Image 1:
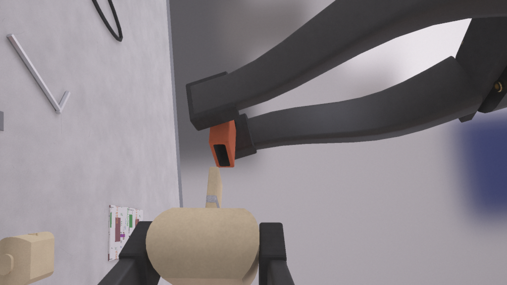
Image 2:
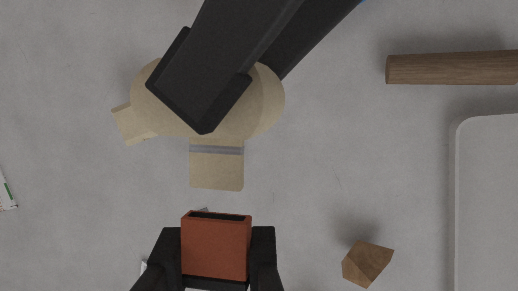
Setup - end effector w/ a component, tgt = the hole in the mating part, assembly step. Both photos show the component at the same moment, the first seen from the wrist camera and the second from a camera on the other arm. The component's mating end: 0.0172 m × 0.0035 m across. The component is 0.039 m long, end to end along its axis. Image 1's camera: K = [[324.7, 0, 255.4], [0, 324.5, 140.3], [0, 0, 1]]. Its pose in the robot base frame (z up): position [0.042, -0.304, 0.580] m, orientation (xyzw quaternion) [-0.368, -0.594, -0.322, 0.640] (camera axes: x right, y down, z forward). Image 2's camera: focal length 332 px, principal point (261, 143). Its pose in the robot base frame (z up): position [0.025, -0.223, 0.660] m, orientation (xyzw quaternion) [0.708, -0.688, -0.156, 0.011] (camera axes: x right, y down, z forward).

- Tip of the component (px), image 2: (216, 188)
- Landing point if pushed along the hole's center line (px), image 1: (217, 156)
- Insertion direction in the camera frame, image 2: [-0.02, 0.99, 0.14]
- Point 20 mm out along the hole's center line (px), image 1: (218, 203)
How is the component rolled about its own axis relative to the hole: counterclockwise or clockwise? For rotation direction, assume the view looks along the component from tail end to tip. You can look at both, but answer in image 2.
Clockwise
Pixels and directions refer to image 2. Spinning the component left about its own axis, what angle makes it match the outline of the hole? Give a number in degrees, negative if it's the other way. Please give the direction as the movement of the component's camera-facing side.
-3
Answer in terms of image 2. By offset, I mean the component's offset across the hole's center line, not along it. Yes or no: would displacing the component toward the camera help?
Yes
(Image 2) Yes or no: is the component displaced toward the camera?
No
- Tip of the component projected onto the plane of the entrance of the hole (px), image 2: (216, 214)
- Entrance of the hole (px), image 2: (216, 216)
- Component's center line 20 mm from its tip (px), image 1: (212, 226)
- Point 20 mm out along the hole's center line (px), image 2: (216, 153)
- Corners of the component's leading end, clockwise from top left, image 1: (209, 166), (218, 166), (222, 184), (214, 184)
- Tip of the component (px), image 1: (216, 176)
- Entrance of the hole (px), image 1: (222, 156)
